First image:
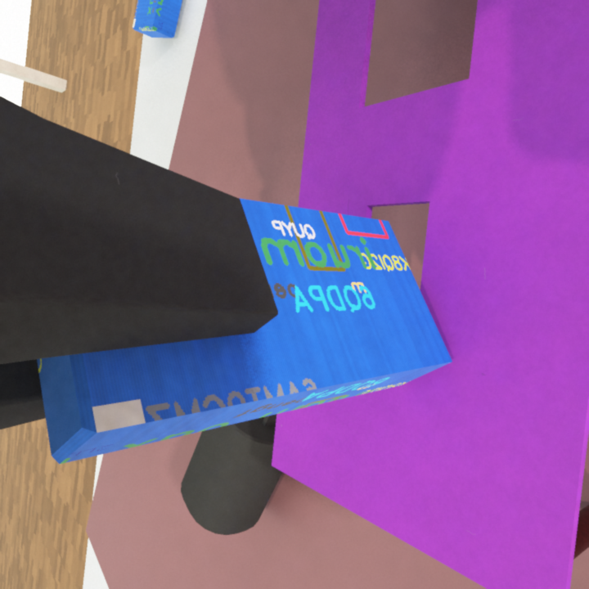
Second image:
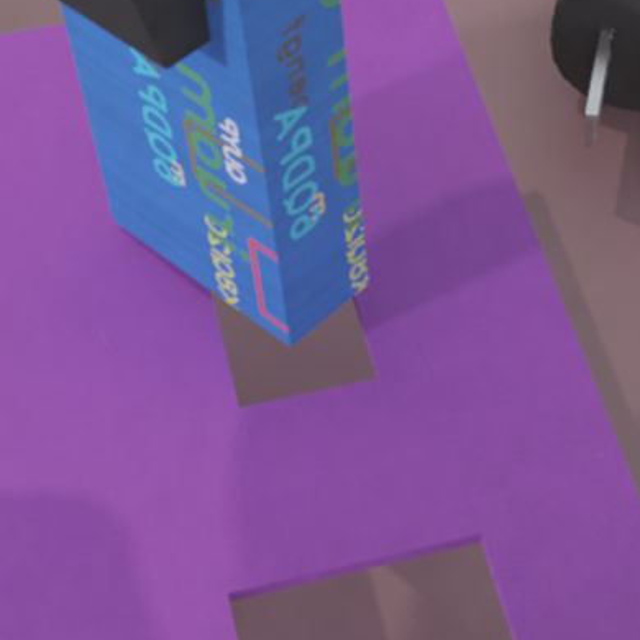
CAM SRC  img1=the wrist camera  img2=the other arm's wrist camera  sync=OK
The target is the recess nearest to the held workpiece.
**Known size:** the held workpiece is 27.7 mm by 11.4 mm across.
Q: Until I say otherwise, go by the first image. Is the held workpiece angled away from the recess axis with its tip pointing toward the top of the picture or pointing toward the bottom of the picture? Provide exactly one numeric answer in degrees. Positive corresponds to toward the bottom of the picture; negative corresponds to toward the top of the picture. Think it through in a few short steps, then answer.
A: Tip at (397, 302)
20 mm back along its center line: (320, 304)
If it were straight, that would be at (319, 295)
The difference has a component of 8.7 px toward the bottom of the picture
At about 6.43 px/mm, that's 8.7 / 6.43 = 1.4 mm
Its back end leans asin(1.4 / 20) = 4° that way, so its tip points toward the top of the picture
So: -4
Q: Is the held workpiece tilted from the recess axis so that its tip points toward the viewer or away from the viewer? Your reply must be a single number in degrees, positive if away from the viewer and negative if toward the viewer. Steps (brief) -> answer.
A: If it were straight, the held workpiece would be seen about 37° from end-on
It's seen about 36° from end-on
Its back end leans 37 - 36 = 1° toward the viewer, so its tip points away from the viewer
So: 1
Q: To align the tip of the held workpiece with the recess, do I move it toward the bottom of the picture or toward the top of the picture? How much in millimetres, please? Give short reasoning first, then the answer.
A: Tip at (397, 302), recess at (387, 284)
Gap along the axis ≈ 1.1 mm
Pushed straight in, it lands at (401, 302)
Its miss has a component of 16.7 px toward the bottom of the picture
Scale that way ≈ 5.34 px/mm
Offset = 16.7 / 5.34 = 3.1 mm
So: Up, 3.1 mm
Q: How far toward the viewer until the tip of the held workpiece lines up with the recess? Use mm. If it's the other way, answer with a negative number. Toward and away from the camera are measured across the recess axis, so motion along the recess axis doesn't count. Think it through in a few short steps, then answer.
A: The first image: tip at (397, 302), recess at (387, 284)
The second image: tip at (239, 256), recess at (278, 278)
Let g be the gap along the axis, d the offset away from the first image's camera, and s the offset downward in the first image
s ≈ 3.1 mm
In the first image it looks -2.1 mm out along the axis: 0.62 g + 0.79 d - 0.02 s = -2.1
In the second image it looks -3.9 mm across the axis (right is positive): 0.99 d - 0.13 s = -3.9
Solving: g = 1.2 mm, d = -3.5 mm
So: -3.5
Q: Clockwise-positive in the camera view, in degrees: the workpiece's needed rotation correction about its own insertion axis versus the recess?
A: 32°
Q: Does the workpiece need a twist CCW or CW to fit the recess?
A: It needs a 32° twist CW.
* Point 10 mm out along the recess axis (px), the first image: (352, 280)
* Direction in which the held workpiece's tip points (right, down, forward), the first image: [0.74, -0.01, 0.68]
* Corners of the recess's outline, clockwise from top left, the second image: (185, 187), (313, 162), (379, 377), (239, 408)
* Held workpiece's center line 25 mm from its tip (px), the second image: (209, 82)
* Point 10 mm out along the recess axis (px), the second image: (272, 217)
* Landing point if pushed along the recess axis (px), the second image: (240, 263)
